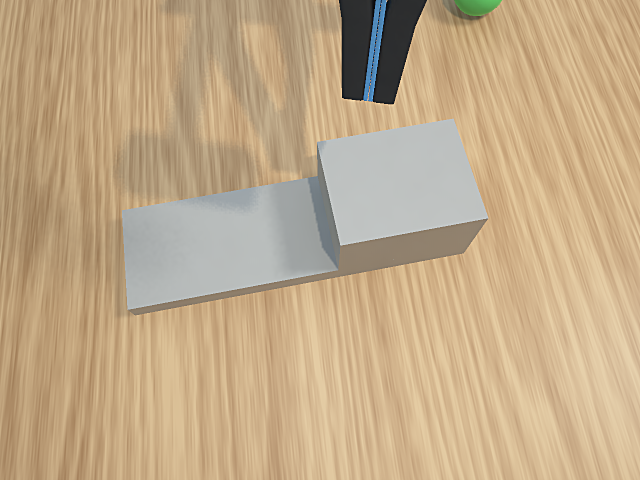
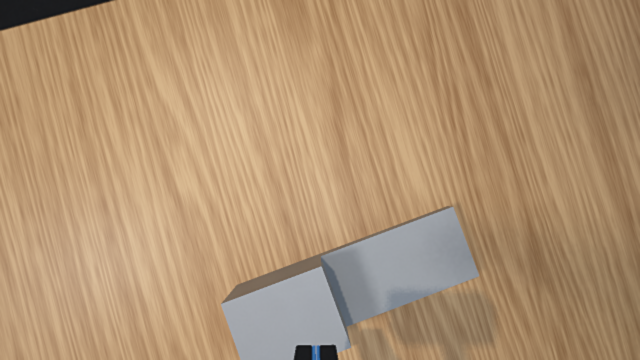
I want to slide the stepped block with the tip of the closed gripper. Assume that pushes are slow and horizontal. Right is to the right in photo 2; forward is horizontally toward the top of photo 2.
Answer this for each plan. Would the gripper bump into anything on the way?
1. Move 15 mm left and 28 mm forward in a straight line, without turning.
No.
